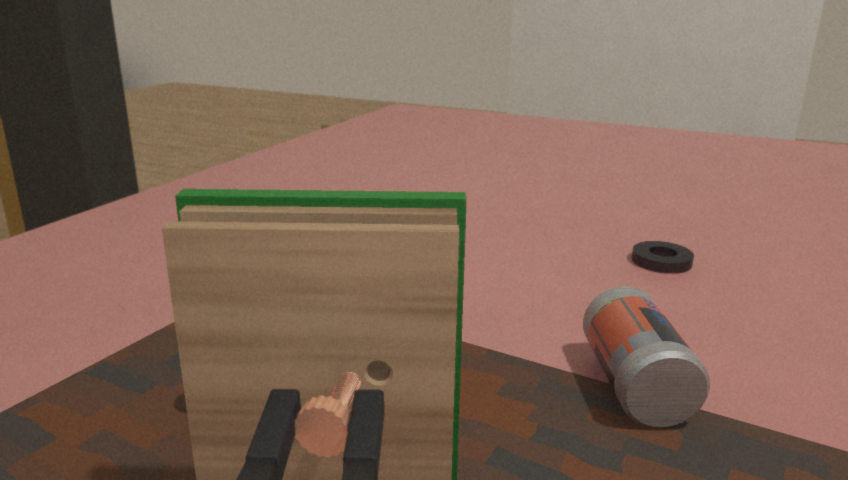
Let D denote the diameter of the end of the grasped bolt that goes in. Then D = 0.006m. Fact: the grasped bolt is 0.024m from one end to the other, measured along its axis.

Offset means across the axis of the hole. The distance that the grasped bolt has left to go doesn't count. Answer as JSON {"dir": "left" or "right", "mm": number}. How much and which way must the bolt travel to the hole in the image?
{"dir": "right", "mm": 7}

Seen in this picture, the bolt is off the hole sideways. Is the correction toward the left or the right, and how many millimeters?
Toward the right, 7 mm

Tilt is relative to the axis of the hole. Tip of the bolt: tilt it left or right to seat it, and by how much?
Left by 11°

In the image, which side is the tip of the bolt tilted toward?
Right

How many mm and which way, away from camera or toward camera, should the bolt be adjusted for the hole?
3 mm toward the camera.

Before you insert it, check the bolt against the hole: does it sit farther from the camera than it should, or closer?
Farther

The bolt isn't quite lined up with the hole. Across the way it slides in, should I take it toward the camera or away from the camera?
toward
